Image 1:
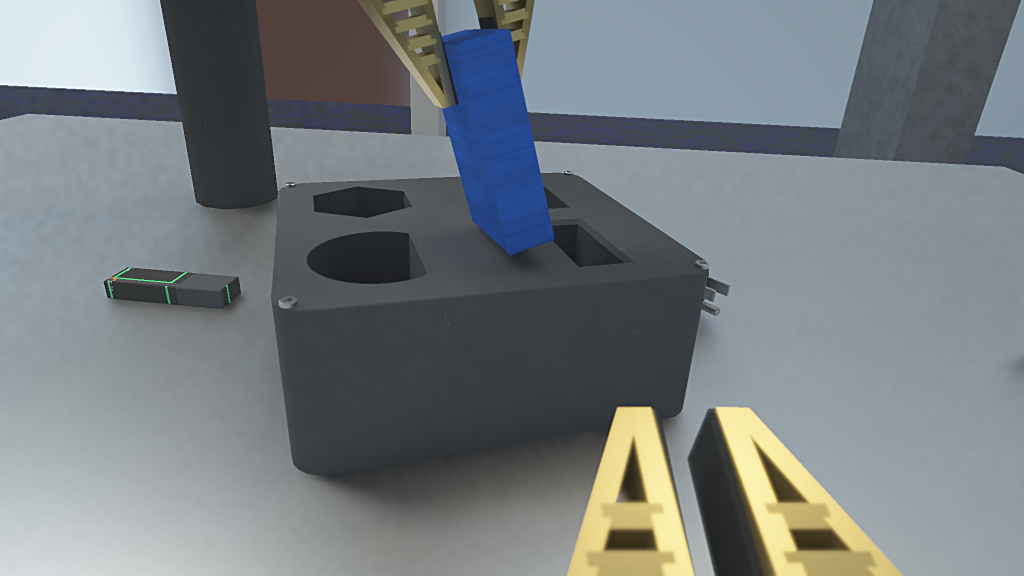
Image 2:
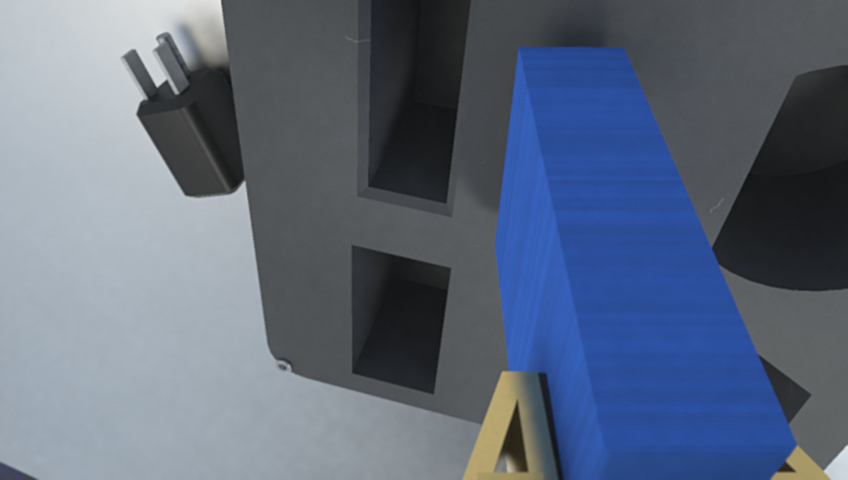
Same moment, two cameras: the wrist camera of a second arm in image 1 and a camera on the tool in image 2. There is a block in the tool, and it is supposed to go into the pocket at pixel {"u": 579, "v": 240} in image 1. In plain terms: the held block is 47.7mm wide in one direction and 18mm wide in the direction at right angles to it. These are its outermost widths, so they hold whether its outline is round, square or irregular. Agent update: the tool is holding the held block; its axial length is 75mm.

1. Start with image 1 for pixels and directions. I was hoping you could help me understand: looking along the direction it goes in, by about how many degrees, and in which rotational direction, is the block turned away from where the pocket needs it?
3° counterclockwise
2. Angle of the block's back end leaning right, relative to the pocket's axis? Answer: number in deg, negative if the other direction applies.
-15
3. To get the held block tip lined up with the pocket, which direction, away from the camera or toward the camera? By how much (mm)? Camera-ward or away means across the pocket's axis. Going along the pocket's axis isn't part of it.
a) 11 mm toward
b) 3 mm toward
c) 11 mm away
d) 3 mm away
c
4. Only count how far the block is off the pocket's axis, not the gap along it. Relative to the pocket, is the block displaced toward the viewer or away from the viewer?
Toward the viewer
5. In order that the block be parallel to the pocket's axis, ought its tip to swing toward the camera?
Yes
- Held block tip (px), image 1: (510, 230)
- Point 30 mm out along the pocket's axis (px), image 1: (586, 169)
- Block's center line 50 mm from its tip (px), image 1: (480, 106)
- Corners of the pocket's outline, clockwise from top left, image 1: (538, 222), (578, 219), (627, 260), (581, 264)
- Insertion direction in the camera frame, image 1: [-0.04, 0.91, 0.42]
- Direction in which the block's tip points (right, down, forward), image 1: [0.23, 0.87, 0.43]
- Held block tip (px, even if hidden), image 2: (550, 156)
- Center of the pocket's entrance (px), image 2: (410, 108)
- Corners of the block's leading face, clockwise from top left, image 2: (521, 48), (618, 49), (573, 240), (497, 240)
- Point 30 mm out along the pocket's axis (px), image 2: (365, 192)
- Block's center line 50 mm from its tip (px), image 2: (599, 371)
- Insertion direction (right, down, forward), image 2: [0.25, -0.64, 0.73]
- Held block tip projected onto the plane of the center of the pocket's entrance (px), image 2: (554, 139)
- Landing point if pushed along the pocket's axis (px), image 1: (510, 244)
